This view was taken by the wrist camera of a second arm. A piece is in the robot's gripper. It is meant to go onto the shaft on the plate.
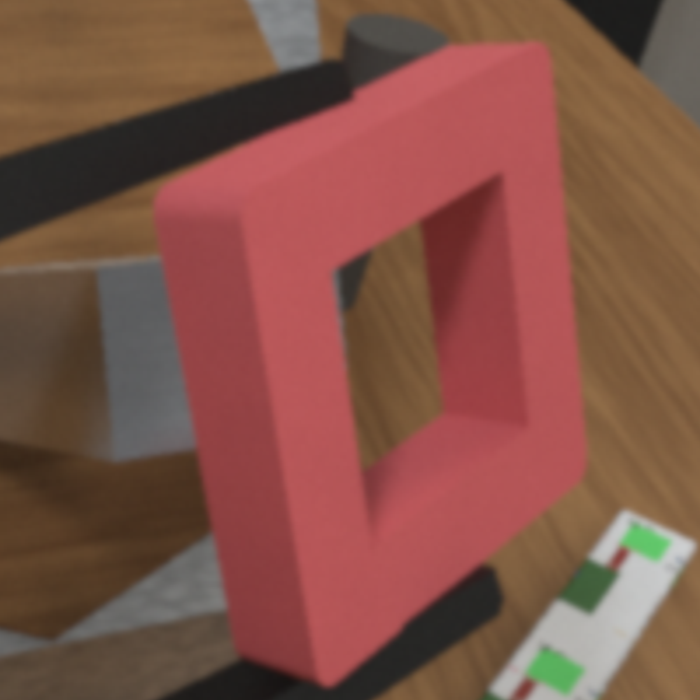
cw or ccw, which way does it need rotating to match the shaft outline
cw

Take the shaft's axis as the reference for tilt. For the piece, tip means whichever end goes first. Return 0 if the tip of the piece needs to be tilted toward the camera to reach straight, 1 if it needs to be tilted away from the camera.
1

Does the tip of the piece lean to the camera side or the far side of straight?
It leans to the camera side, by 19.2°.

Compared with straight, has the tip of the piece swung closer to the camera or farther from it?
closer

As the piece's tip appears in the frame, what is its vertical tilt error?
Tip tilted up

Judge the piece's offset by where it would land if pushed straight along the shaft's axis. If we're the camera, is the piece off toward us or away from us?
away from us

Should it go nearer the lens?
Yes

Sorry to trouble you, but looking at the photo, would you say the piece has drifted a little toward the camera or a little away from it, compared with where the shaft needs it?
away

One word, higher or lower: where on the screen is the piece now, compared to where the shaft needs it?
higher
